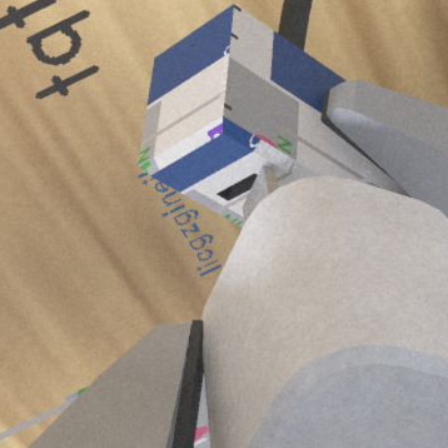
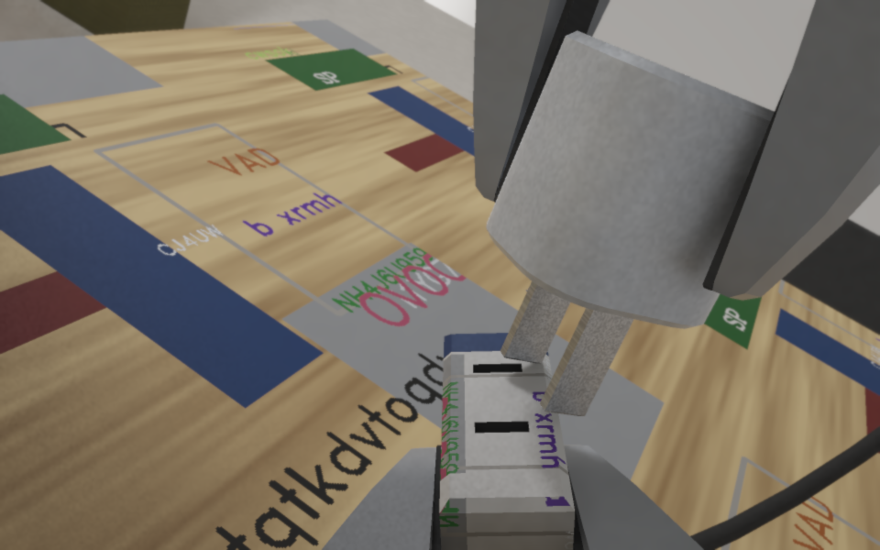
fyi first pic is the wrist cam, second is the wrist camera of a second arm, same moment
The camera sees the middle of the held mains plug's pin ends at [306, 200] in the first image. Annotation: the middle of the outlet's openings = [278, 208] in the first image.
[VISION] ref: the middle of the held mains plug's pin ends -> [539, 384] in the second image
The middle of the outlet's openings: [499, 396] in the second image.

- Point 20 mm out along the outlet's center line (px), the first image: [270, 360]
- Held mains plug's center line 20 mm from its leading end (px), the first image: [333, 308]
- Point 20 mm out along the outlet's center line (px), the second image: [498, 266]
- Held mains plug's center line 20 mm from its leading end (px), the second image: [602, 252]
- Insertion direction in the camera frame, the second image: [0.04, 0.87, 0.49]
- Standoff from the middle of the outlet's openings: 1.4 mm
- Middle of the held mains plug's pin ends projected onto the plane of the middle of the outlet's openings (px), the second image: [539, 392]
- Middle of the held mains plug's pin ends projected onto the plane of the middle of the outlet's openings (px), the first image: [306, 191]

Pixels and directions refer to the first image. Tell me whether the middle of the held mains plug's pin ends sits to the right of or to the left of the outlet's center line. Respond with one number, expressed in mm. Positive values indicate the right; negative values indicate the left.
3.3

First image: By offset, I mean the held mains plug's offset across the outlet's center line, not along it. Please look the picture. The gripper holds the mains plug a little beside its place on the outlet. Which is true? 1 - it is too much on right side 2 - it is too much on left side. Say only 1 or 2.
1

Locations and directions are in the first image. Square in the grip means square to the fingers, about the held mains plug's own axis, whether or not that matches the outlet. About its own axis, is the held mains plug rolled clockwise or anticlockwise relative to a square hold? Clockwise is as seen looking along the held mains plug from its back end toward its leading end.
Clockwise

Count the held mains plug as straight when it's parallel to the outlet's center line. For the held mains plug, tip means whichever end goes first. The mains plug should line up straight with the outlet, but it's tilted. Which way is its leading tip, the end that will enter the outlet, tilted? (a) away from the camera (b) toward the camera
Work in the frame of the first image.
a

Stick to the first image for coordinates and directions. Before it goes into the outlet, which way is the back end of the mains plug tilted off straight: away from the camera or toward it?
The back end is tilted 23° toward the camera.

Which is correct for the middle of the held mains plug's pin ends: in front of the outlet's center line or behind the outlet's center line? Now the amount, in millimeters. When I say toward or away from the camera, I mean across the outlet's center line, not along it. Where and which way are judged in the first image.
4.3 mm in front

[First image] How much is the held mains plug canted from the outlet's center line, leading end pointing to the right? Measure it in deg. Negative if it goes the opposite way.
-9

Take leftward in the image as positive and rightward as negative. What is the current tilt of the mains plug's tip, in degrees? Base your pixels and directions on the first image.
9°

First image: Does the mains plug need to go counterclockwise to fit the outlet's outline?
No

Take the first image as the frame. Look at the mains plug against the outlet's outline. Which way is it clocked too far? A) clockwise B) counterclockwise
B
